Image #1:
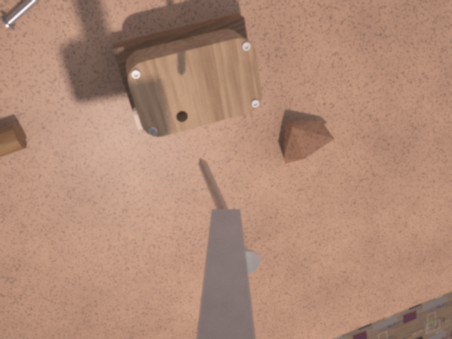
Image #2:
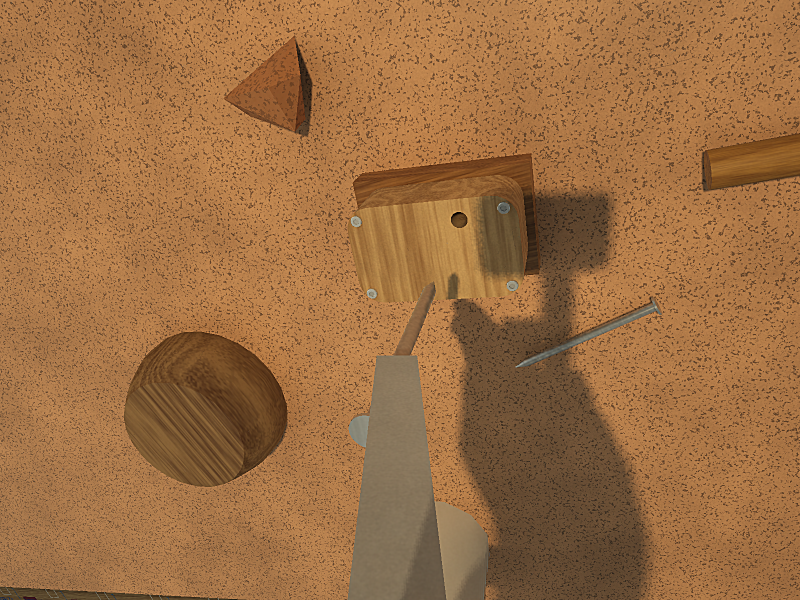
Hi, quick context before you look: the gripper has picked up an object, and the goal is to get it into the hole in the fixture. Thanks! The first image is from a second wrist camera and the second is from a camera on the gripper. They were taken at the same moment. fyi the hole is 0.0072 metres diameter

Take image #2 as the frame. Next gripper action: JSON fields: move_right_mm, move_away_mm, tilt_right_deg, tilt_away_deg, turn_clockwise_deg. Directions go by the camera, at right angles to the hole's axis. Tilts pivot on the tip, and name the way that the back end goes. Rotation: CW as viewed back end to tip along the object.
{"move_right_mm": -0.4, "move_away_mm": -0.7, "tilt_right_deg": 0, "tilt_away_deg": 0, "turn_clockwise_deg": 0}
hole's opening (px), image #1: (182, 116)
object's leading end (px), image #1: (200, 158)
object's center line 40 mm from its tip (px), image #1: (219, 201)
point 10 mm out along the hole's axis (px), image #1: (184, 122)
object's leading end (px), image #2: (433, 282)
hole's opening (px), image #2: (459, 220)
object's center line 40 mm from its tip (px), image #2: (406, 343)
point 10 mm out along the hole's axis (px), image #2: (455, 228)
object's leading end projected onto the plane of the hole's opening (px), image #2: (459, 221)
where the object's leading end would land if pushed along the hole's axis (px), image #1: (181, 115)
